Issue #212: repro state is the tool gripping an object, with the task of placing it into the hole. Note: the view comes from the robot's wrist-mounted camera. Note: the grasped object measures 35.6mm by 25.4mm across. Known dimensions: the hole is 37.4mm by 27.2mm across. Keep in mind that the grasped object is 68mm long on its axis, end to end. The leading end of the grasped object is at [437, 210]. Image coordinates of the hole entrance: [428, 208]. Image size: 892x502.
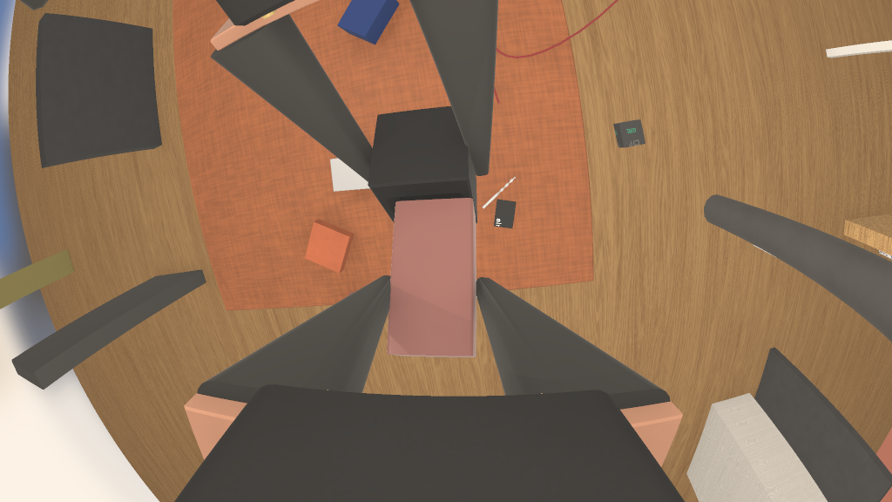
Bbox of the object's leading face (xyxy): [394, 197, 476, 222]
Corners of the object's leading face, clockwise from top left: [394, 201], [472, 197], [476, 219], [407, 222]
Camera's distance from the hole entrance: 18.0 cm
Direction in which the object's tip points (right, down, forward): [0.02, -0.96, 0.29]
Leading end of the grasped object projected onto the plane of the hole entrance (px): [437, 205]
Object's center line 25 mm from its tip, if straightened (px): [436, 260]
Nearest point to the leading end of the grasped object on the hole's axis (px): [427, 214]
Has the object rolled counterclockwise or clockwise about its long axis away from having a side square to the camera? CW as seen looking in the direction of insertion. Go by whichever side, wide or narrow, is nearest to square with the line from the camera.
Counterclockwise
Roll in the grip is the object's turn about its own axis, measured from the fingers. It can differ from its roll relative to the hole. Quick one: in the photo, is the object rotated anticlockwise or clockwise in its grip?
It's rotated anticlockwise in its grip.
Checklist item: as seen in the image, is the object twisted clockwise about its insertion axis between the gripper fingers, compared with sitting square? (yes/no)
No
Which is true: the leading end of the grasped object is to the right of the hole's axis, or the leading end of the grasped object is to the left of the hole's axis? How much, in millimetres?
4.5 mm right
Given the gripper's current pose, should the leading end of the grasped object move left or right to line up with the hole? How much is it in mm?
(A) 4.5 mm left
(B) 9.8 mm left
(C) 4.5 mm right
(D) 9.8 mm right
A
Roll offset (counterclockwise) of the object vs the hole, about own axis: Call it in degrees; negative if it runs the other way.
-1.3
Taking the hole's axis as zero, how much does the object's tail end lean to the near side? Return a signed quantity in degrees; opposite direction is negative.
-2.3
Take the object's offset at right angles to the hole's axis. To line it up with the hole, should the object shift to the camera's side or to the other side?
the other side
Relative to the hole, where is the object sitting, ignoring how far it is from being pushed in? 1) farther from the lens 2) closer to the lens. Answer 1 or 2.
2
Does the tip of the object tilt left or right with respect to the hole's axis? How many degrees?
0.0°
